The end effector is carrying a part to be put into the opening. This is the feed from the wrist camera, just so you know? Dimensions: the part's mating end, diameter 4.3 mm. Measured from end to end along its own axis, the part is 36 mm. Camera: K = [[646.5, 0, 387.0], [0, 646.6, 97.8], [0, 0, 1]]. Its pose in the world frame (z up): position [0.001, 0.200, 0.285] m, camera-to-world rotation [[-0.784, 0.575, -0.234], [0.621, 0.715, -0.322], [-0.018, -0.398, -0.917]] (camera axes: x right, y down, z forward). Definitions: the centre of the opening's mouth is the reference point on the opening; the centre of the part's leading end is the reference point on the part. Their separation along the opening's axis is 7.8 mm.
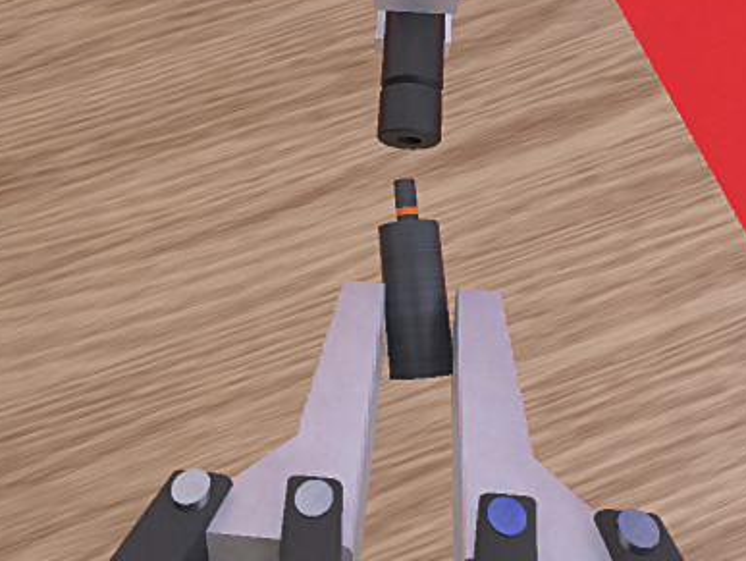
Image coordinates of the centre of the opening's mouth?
(408, 140)
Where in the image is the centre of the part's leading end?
(404, 180)
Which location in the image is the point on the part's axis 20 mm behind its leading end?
(414, 285)
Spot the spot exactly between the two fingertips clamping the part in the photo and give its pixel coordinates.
(419, 322)
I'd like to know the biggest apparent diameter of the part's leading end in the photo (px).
22
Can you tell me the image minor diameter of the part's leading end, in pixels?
5
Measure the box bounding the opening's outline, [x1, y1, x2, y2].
[396, 136, 421, 144]
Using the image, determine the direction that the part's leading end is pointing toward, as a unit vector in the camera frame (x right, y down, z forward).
[-0.08, -0.93, 0.35]
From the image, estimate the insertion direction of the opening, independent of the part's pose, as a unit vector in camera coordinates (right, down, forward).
[0.06, -0.93, 0.37]
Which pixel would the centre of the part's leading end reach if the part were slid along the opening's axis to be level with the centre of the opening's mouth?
(406, 142)
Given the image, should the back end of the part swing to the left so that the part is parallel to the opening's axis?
yes
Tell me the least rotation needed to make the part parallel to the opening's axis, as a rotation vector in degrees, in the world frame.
[1, -1, -8]
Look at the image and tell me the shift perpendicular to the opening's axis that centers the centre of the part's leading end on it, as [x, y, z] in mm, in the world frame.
[-0.3, 0.4, 1.3]
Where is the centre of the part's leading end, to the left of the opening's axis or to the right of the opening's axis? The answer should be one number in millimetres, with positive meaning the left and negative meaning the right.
0.5
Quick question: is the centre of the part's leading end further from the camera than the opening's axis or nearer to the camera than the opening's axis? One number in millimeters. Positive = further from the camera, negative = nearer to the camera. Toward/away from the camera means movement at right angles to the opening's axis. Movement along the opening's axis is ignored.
1.3
